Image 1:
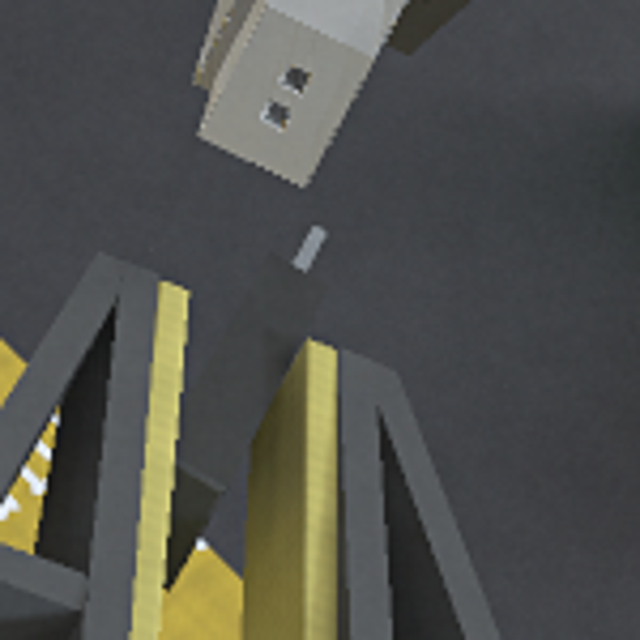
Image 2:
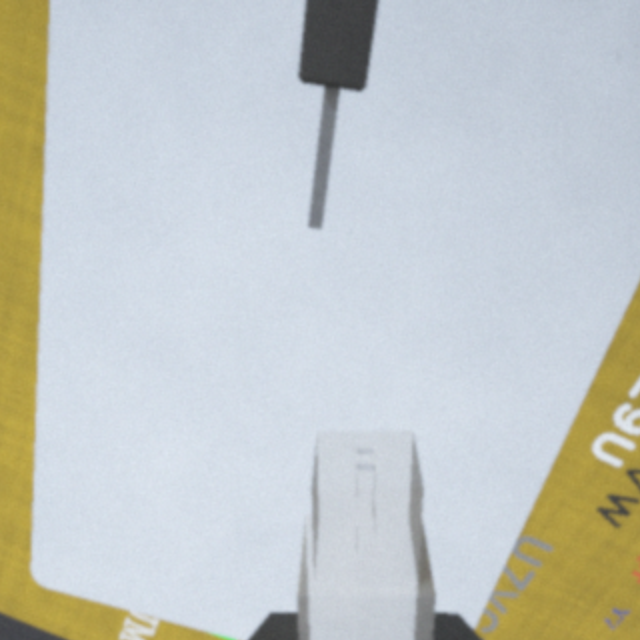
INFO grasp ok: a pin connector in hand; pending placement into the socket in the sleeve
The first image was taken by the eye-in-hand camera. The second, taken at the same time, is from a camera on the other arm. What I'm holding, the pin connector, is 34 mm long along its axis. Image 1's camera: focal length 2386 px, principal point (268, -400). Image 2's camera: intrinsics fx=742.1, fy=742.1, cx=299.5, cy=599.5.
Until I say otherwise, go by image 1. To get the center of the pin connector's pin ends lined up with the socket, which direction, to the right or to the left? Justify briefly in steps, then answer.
Tip at (306, 253), socket at (285, 97)
Gap along the axis ≈ 19.1 mm
Pushed straight in, it lands at (332, 120)
Its miss has a component of 50.8 px to the right
Scale that way ≈ 12.82 px/mm
Offset = 50.8 / 12.82 = 4.0 mm
=> left

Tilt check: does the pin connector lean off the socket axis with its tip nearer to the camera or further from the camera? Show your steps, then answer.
Tip at (306, 253)
30 mm back along its center line: (183, 485)
If it were straight, that would be at (252, 532)
The difference has a component of 25.3 px nearer to the camera
At about 14.32 px/mm, that's 25.3 / 14.32 = 1.8 mm
Its back end leans asin(1.8 / 30) = 3° that way, so its tip points further from the camera
=> further

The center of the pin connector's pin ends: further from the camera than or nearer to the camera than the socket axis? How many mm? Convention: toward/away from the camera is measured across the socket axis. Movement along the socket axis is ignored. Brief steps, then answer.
Image 1: tip at (306, 253), socket at (285, 97)
Image 2: tip at (315, 223), socket at (366, 457)
Let g be the gap along the axis, d the offset away from image 1's camera, and s the offset to the right in image 1
s ≈ 4.0 mm
In image 1 it looks 10.1 mm out along the axis: 0.49 g + 0.87 d - 0.02 s = 10.1
In image 2 it looks 17.5 mm out along the axis: 0.92 g + 0.38 d - 0.11 s = 17.5
Solving: g = 19.1 mm, d = 0.9 mm
=> further, 0.9 mm

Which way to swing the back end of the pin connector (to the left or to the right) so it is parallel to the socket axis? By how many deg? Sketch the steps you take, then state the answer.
Tip at (306, 253)
30 mm back along its center line: (183, 485)
If it were straight, that would be at (252, 532)
The difference has a component of 77.3 px to the left
At about 17.11 px/mm, that's 77.3 / 17.11 = 4.5 mm
Its back end leans asin(4.5 / 30) = 9° that way, so its tip points to the right
=> right, 9 degrees
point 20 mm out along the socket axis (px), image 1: (252, 235)
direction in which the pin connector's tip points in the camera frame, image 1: [0.26, -0.19, 0.95]
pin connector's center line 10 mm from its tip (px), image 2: (335, 63)
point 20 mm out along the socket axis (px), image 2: (369, 209)
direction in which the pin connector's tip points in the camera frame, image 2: [-0.12, 0.81, 0.58]
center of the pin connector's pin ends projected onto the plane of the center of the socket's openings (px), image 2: (320, 457)
